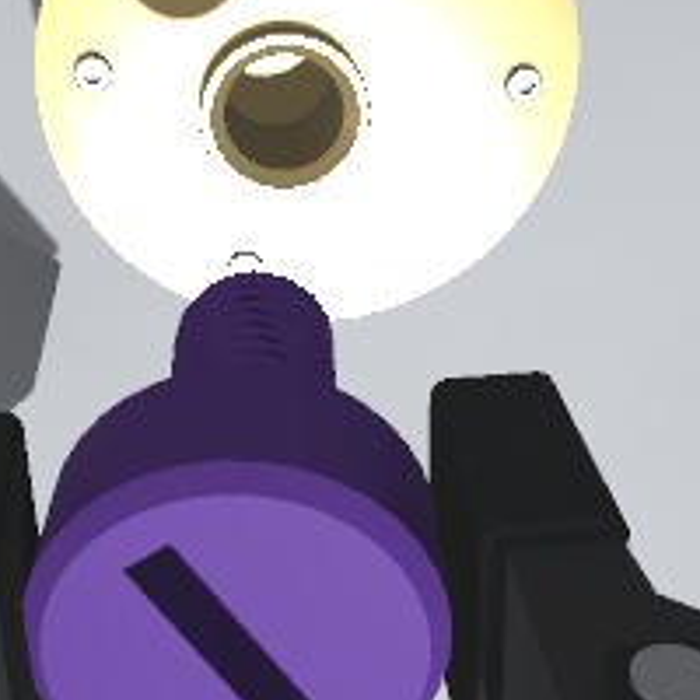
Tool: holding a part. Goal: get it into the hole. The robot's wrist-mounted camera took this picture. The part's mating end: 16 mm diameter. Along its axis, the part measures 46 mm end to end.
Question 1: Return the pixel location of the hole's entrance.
(285, 118)

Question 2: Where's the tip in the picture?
(256, 339)

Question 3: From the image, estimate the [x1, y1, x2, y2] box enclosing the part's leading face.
[183, 274, 328, 401]

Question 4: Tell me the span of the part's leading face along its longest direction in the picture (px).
145 px

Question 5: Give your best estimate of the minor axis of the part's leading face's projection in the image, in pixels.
127 px

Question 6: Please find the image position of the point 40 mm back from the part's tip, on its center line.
(239, 597)

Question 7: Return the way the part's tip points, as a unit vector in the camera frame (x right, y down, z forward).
[-0.01, -0.45, 0.89]

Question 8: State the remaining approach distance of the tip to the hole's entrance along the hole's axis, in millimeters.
56 mm

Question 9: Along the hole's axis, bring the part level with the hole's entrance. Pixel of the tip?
(234, 153)

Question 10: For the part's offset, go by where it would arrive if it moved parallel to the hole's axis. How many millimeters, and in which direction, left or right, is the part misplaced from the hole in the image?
8 mm, left

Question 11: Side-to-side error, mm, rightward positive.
-8 mm

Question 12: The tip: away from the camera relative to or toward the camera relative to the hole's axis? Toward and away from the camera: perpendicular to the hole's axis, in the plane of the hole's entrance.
Away

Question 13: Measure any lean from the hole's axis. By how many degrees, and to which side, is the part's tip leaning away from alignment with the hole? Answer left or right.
5 degrees, right

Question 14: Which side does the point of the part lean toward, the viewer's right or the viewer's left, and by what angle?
The viewer's right, 5°
